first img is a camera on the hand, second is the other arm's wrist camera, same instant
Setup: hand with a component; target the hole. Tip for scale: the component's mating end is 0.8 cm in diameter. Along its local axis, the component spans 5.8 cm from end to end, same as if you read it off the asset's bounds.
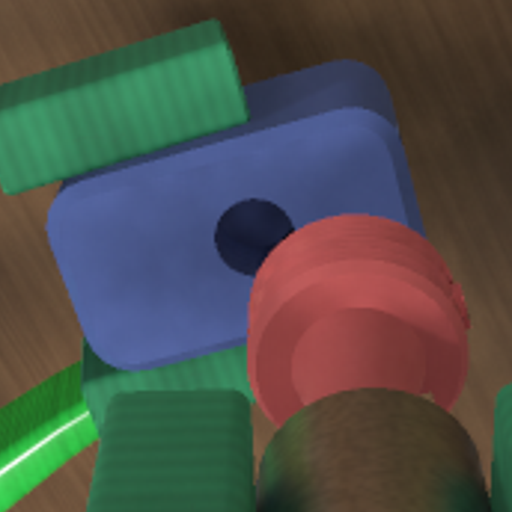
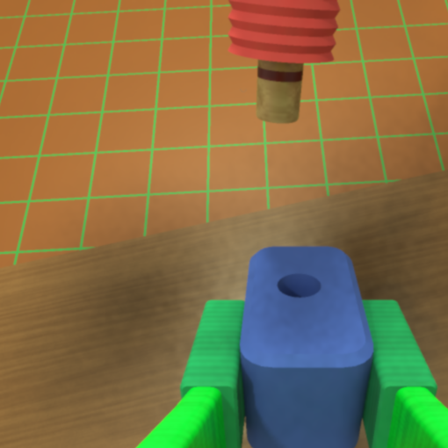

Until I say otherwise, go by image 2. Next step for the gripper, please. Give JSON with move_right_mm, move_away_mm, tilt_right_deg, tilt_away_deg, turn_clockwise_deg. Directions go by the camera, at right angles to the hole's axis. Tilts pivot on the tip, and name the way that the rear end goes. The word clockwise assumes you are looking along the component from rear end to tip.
{"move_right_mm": 4.6, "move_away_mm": -10.9, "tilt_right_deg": -4, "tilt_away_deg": 1, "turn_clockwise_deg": 0}
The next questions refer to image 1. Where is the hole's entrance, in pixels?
(255, 238)
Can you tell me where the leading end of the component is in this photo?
(348, 265)
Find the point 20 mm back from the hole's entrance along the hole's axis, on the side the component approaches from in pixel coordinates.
(251, 301)
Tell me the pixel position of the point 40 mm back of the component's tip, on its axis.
(370, 497)
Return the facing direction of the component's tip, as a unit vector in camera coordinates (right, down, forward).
[-0.03, -0.55, 0.83]
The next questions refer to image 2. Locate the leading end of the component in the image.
(277, 117)
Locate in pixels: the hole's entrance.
(299, 285)
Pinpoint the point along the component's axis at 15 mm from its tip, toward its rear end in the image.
(283, 20)
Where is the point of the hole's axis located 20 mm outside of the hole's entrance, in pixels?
(301, 190)
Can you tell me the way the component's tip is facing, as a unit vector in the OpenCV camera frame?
[-0.07, 0.79, 0.61]
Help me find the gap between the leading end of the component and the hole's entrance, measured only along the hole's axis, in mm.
29.7 mm
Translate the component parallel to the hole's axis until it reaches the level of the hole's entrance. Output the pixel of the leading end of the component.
(277, 258)
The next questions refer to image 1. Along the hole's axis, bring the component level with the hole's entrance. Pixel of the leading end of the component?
(339, 174)
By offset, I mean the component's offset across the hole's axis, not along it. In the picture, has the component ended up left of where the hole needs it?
No
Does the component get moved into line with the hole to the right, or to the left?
left
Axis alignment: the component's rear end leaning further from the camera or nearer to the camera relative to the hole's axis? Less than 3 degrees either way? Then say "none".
Further
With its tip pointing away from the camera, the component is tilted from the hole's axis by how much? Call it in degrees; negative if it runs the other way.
-4.3
